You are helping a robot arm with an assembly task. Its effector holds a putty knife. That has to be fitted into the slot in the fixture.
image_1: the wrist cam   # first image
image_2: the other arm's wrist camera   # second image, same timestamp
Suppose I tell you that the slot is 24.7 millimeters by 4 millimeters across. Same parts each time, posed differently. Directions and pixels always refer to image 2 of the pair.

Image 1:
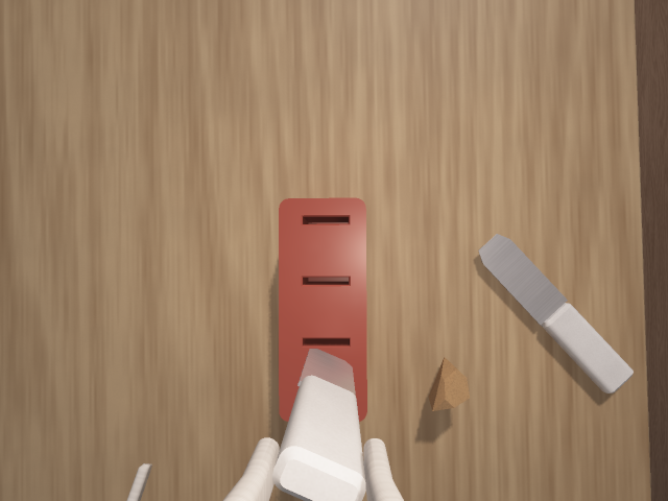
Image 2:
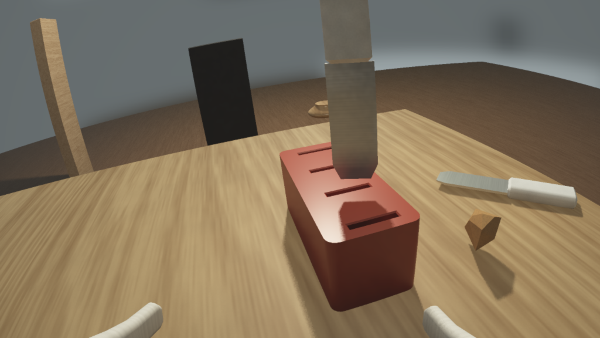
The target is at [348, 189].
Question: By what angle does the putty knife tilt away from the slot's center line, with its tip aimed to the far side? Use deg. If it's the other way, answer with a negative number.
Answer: 1
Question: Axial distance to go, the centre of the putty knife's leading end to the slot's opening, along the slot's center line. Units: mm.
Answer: 8.2 mm

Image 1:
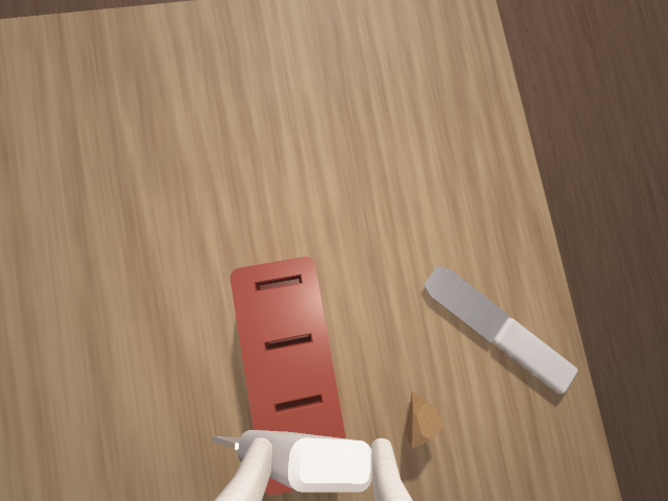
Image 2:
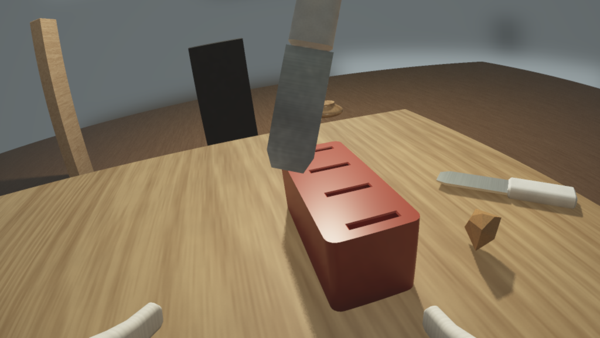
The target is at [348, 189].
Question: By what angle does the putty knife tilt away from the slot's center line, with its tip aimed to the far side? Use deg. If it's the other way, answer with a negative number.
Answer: -15
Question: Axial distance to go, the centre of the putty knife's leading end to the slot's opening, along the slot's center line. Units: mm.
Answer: 20.1 mm
